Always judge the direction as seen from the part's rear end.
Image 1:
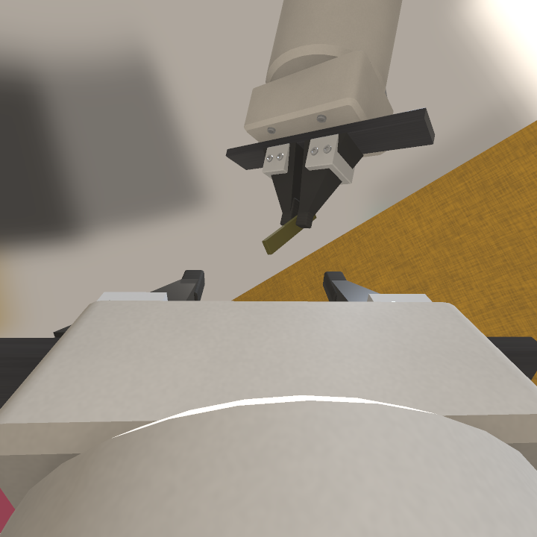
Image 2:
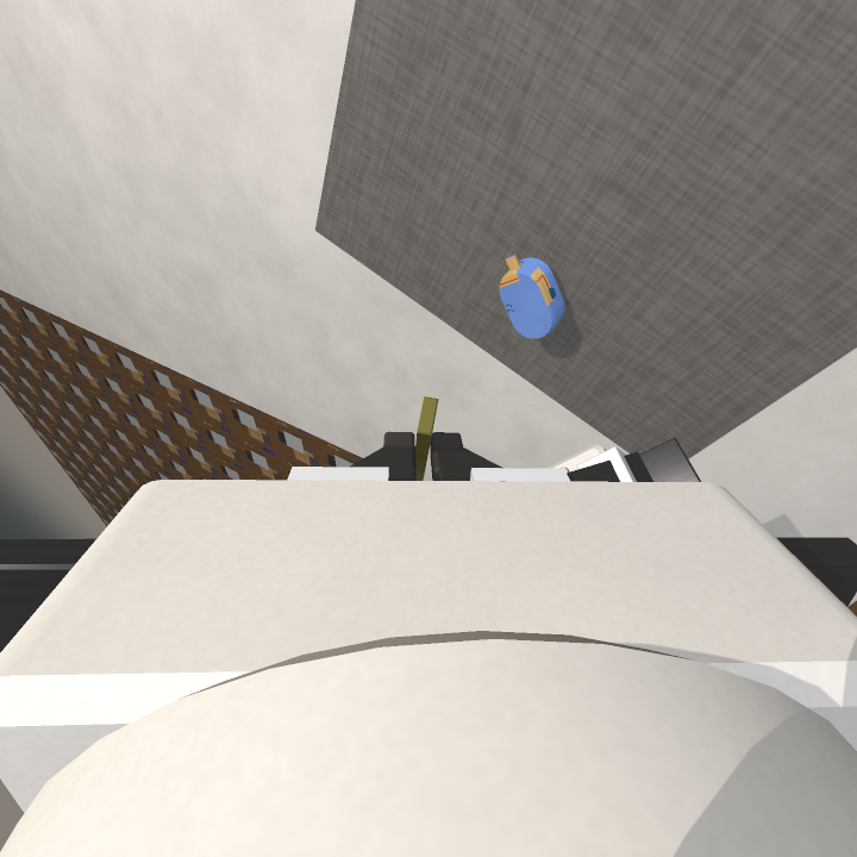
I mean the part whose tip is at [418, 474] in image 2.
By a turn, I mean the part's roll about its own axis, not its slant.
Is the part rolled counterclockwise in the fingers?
no
